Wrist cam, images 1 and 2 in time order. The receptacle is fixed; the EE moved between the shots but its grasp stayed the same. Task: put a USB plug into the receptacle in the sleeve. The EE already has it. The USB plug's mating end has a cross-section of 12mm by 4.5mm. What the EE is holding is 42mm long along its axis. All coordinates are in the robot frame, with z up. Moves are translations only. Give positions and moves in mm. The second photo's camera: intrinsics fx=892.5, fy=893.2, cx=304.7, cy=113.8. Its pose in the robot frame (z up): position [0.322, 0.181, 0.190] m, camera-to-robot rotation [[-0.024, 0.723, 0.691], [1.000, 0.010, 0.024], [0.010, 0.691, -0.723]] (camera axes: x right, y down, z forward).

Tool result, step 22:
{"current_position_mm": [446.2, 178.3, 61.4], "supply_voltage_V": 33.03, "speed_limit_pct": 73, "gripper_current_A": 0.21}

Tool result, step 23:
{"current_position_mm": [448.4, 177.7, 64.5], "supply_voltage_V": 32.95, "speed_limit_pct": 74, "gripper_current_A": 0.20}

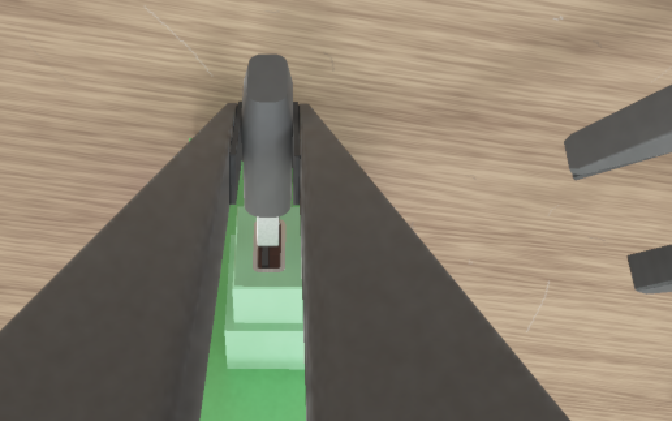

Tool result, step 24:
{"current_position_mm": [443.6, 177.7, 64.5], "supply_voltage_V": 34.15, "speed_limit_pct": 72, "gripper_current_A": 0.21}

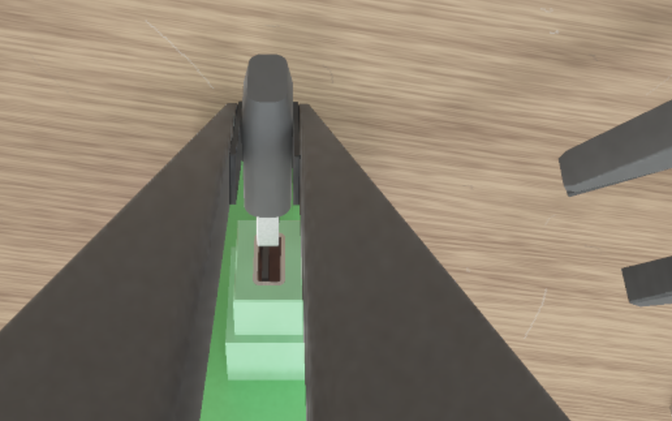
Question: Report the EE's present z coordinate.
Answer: 64.5

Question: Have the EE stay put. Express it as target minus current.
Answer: [0.0, 0.0, 0.0]

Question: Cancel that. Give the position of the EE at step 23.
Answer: [448.4, 177.7, 64.5]

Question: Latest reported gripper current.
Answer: 0.21 A
